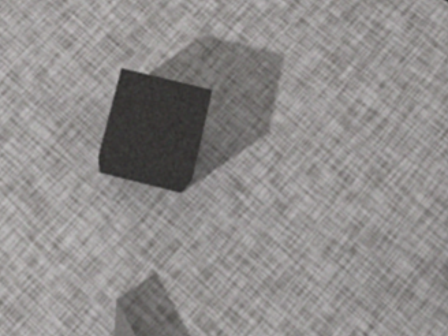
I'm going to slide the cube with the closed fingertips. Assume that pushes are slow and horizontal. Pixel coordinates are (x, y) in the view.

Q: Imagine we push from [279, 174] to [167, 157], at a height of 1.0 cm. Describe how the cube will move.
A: It slides, and turns clockwise by about 20° (seen from above).
